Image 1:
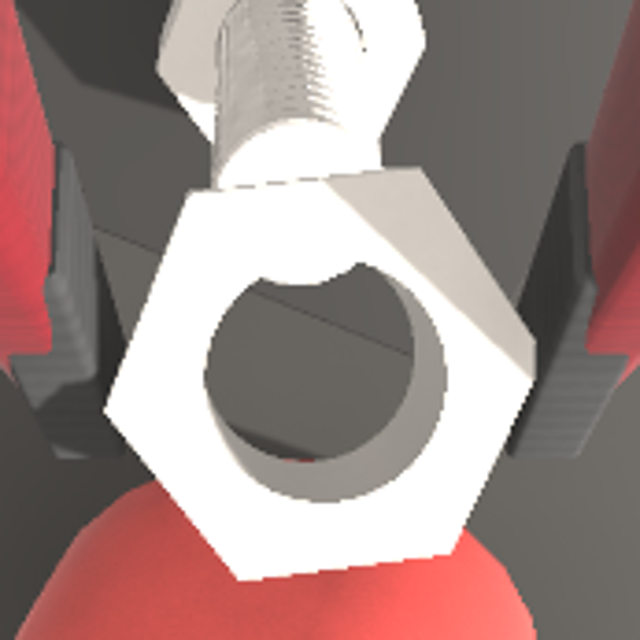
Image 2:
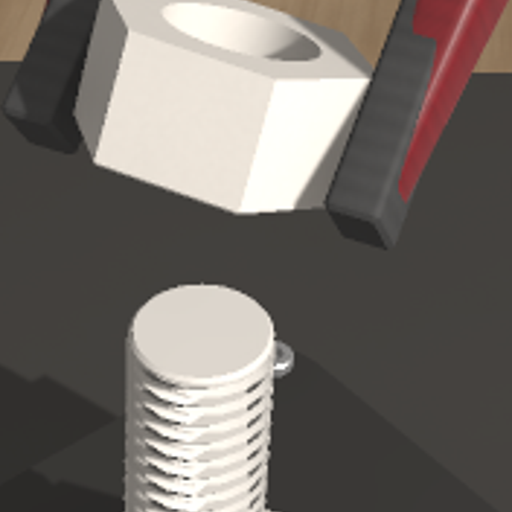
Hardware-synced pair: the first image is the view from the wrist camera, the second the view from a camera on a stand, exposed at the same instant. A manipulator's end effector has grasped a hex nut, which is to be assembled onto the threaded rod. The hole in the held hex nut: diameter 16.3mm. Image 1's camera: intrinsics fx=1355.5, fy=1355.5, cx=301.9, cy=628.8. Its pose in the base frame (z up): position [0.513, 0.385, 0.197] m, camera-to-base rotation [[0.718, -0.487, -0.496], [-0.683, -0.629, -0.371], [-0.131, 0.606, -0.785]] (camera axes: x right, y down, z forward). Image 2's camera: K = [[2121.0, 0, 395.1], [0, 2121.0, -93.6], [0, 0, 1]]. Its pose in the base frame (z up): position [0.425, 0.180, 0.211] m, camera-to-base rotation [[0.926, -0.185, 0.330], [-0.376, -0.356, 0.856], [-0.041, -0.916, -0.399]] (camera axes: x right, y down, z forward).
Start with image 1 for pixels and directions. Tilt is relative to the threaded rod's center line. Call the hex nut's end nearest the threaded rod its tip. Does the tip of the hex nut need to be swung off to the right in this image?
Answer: Yes.
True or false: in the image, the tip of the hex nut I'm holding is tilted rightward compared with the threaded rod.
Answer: False
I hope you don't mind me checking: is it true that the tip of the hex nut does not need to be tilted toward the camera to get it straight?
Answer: No
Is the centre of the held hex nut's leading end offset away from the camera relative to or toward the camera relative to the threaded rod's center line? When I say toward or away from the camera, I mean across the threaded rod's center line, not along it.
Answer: away
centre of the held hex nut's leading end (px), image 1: (308, 356)
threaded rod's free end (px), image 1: (297, 207)
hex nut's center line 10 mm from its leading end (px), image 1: (321, 375)
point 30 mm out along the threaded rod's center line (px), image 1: (306, 388)
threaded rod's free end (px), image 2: (201, 329)
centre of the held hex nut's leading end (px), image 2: (206, 159)
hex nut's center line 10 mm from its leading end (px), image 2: (232, 65)
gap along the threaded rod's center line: 24 mm
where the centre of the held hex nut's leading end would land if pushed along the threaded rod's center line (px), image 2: (199, 337)
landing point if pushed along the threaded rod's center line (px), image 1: (301, 219)
